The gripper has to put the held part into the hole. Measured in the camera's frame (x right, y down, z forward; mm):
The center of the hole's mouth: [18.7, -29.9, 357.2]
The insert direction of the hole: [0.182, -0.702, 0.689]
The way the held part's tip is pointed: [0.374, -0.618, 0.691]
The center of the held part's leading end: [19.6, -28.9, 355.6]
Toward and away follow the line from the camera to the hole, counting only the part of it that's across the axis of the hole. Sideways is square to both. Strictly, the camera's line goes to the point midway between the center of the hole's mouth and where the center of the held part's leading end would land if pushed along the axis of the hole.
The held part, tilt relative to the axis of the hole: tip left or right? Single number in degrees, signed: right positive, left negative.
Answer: +12
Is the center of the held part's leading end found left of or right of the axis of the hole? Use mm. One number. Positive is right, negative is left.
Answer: +1.1
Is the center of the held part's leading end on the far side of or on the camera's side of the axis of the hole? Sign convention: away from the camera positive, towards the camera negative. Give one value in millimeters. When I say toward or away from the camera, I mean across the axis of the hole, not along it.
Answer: -0.6
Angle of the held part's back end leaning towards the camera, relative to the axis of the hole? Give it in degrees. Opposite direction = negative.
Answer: +2
